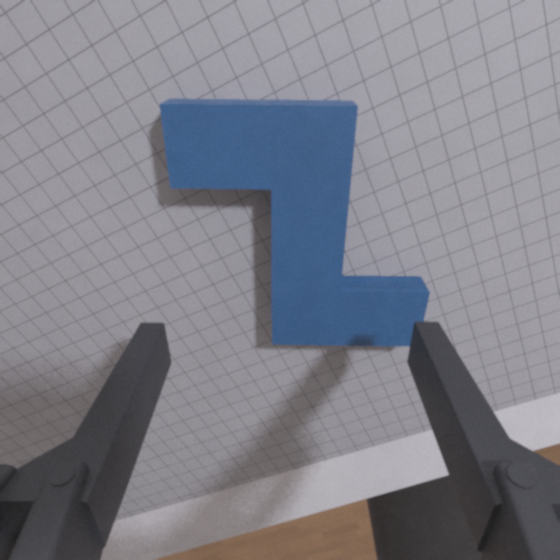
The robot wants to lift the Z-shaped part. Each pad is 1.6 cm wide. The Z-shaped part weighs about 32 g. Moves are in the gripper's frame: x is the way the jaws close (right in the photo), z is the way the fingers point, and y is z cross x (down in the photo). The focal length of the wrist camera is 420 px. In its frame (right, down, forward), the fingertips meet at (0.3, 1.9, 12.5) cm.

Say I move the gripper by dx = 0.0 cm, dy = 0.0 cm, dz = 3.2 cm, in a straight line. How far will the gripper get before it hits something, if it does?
About 2.2 cm
